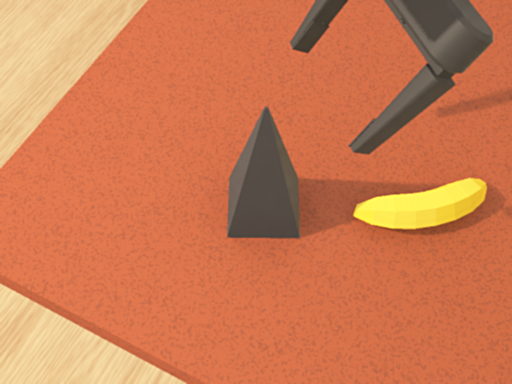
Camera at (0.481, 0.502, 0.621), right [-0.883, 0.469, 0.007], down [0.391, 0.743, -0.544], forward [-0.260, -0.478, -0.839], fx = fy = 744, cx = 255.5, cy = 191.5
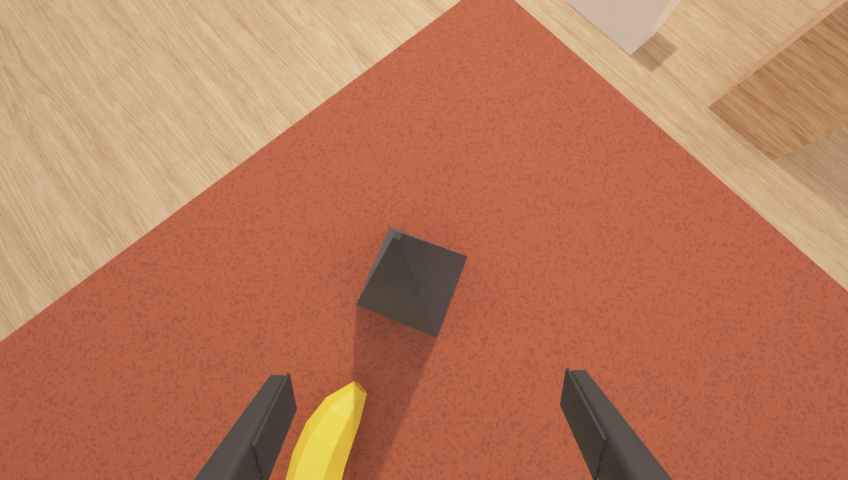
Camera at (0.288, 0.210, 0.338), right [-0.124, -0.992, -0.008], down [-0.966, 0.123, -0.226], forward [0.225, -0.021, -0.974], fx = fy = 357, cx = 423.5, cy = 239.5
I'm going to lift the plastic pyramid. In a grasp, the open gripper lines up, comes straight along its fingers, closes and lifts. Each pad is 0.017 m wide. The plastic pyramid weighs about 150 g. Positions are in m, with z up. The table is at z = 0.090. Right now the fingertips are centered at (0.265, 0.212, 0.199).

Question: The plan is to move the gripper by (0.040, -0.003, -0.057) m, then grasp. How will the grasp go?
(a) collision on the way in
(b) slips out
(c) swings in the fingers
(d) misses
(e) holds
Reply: e
